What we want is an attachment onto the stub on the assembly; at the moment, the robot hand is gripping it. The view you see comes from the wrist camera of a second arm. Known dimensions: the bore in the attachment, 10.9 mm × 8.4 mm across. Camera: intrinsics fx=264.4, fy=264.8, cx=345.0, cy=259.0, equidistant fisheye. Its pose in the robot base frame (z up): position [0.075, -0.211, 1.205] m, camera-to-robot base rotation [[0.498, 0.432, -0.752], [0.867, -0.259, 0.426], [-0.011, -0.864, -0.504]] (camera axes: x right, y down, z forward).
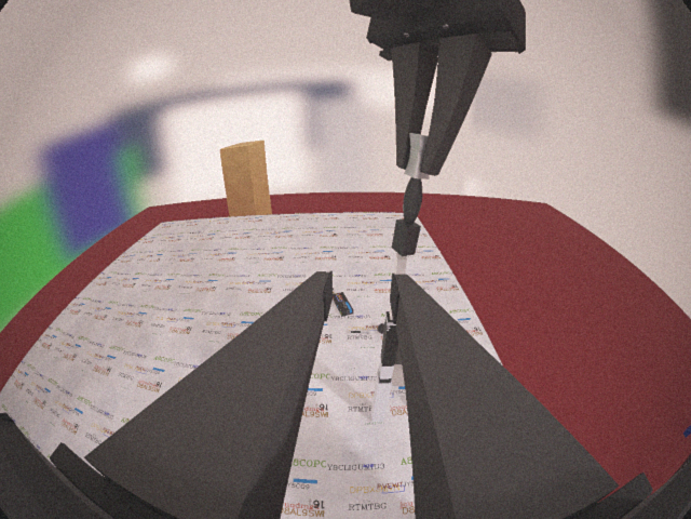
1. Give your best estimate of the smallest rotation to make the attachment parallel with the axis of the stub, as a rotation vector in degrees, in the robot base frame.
[5, -2, 0]
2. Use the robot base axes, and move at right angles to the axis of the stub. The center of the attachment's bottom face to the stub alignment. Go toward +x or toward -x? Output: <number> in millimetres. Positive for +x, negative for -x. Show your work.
Move to the right ≈ -0.9 mm, along [0.69, 0.73, 0.00]
Move away from the viewer ≈ 4.7 mm, along [-0.73, 0.69, 0.00]
x: -0.9 × 0.69 + 4.7 × -0.73 = -4.1 mm
Answer: -4.1
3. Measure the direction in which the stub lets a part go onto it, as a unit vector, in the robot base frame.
[0.00, 0.00, -1.00]
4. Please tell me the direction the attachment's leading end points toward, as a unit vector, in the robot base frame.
[-0.04, -0.08, -1.00]
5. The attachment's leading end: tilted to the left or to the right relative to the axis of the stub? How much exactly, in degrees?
Left, 5 degrees
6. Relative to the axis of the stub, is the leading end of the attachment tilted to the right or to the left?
Left
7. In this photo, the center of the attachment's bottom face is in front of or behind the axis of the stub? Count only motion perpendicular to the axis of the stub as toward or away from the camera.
In front
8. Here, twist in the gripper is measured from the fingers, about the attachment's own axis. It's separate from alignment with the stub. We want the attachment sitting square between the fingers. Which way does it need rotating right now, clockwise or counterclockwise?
It needs rotating counterclockwise, by 13°.
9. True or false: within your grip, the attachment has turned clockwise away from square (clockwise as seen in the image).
True
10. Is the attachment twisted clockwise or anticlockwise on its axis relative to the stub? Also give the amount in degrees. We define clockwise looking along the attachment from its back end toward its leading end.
Anticlockwise, 24 degrees
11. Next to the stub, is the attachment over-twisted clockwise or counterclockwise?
counterclockwise
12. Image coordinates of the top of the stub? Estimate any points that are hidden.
x=401, y=256
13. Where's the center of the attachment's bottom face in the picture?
x=403, y=251
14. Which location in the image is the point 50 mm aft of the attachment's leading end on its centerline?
x=414, y=189
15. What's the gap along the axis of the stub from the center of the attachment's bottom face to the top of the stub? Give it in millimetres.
7.3 mm
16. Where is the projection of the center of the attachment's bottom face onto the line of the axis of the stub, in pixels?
x=402, y=248
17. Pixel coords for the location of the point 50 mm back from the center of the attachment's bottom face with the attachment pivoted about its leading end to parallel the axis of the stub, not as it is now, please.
x=408, y=188
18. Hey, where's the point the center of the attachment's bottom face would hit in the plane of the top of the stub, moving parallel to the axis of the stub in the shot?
x=402, y=259
